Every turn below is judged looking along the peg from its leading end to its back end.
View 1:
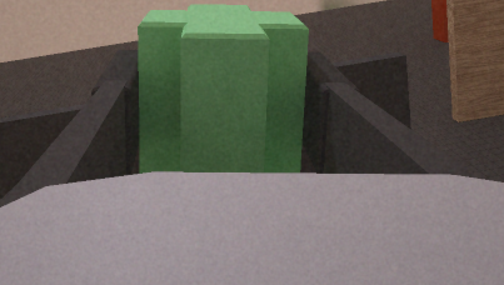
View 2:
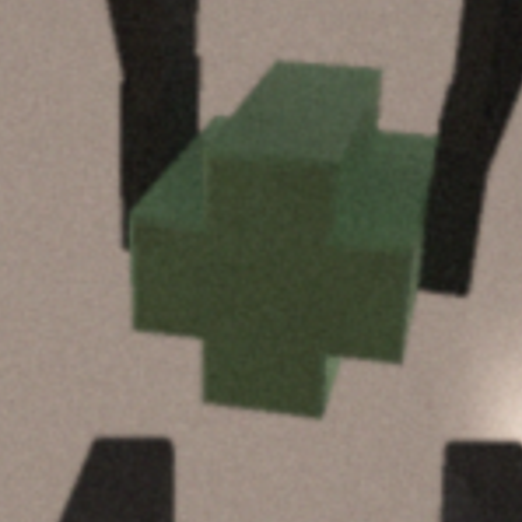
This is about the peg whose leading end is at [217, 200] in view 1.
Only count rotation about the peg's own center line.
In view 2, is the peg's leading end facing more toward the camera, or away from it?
Toward
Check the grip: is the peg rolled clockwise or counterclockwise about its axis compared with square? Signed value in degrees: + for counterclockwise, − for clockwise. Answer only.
1
